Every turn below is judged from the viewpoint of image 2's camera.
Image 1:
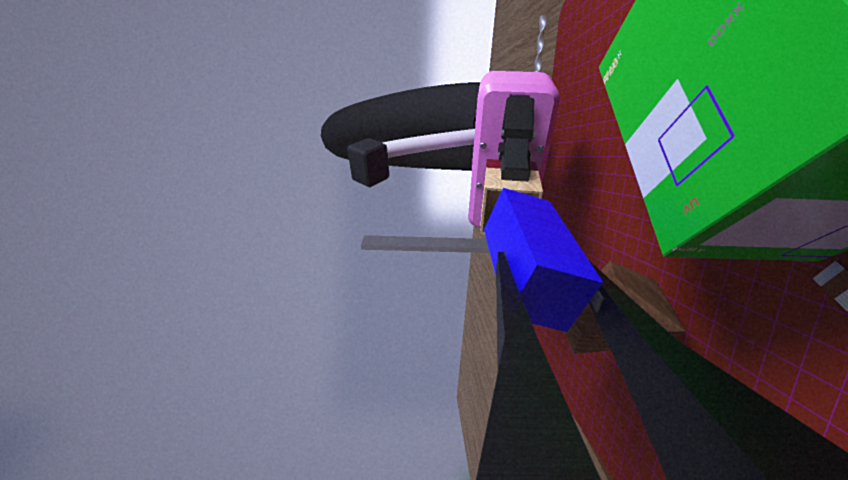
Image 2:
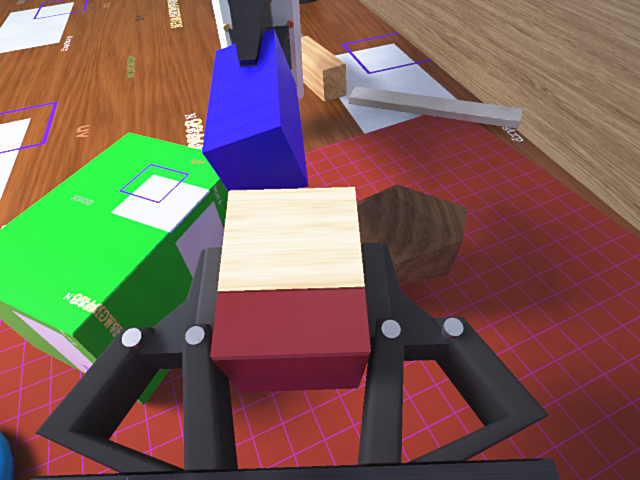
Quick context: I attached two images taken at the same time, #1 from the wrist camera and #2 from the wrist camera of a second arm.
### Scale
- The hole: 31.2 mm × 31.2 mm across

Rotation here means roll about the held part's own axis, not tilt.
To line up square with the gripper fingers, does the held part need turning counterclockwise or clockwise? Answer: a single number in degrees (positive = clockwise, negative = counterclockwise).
17
